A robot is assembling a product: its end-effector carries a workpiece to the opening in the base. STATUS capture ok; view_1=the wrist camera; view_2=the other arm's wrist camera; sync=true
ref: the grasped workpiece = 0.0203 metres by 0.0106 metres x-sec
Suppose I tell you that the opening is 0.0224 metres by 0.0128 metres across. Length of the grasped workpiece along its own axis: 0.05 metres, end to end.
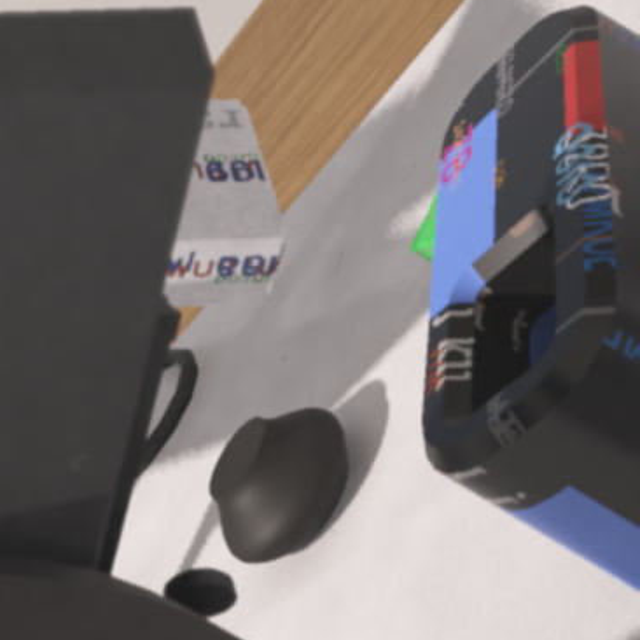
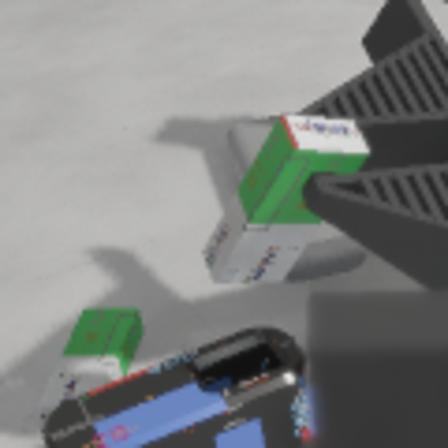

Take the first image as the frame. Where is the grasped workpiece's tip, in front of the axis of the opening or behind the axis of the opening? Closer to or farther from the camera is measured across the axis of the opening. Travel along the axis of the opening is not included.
In front

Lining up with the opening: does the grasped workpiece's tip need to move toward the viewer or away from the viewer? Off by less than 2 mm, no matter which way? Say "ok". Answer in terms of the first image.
Away

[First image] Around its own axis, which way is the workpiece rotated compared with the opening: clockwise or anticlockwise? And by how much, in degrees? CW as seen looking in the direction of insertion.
3 degrees clockwise

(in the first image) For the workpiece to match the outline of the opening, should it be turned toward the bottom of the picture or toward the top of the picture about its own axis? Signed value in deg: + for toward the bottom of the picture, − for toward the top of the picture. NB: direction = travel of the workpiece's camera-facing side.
-3

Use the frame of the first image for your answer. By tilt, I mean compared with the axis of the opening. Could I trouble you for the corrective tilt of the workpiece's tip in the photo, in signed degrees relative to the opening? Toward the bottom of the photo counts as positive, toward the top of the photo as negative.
+32°

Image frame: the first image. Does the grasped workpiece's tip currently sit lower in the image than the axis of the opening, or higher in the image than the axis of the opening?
Lower

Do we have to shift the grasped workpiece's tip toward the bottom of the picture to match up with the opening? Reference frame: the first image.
No

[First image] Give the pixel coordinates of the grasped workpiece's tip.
(257, 199)

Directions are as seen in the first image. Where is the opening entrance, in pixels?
(498, 312)

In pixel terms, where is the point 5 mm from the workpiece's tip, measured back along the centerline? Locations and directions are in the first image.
(209, 200)

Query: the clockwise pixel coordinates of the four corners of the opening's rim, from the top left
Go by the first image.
(461, 283), (540, 213), (542, 346), (454, 415)

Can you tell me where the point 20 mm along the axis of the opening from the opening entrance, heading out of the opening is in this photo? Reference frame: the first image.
(338, 215)

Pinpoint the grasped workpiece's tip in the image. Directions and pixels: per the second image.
(241, 268)

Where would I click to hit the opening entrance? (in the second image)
(237, 362)

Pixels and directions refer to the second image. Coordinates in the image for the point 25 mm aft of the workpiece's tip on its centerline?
(280, 204)

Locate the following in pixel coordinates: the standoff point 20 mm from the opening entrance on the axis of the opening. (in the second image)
(227, 304)

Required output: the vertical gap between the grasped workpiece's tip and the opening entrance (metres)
0.029

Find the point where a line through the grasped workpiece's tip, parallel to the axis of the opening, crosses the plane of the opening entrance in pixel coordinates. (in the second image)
(255, 355)

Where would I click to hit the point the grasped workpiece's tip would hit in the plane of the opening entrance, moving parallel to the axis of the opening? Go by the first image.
(498, 344)

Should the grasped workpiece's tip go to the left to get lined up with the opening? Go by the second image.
Yes

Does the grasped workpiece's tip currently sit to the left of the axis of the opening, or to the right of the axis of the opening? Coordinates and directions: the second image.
Right
